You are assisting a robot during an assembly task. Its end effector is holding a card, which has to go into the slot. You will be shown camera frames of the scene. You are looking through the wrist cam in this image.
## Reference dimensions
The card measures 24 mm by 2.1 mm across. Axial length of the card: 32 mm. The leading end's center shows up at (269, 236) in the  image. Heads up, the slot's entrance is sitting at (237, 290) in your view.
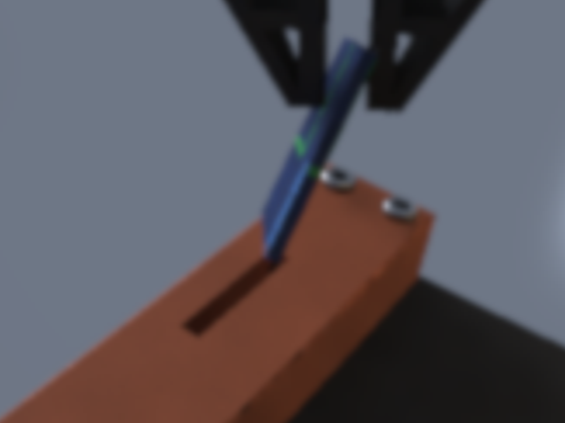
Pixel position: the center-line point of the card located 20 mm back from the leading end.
(325, 118)
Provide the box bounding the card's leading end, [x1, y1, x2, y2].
[260, 213, 278, 263]
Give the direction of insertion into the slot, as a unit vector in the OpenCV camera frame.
[-0.17, 0.86, 0.47]
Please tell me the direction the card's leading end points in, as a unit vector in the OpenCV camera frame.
[-0.43, 0.90, 0.05]
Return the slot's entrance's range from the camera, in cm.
15.2 cm
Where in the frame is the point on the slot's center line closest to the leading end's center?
(247, 220)
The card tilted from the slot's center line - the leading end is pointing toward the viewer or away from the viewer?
Toward
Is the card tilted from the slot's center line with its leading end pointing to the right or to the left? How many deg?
16° left
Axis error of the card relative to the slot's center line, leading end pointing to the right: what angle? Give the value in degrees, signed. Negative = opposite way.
-16
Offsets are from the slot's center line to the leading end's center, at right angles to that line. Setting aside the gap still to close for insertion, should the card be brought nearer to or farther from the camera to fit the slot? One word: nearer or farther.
farther
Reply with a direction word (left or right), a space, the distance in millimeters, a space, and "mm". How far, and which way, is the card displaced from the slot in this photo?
right 3.7 mm
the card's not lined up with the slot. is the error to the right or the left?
to the right
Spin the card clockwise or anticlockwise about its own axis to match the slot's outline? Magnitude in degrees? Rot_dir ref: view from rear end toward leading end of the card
30° clockwise
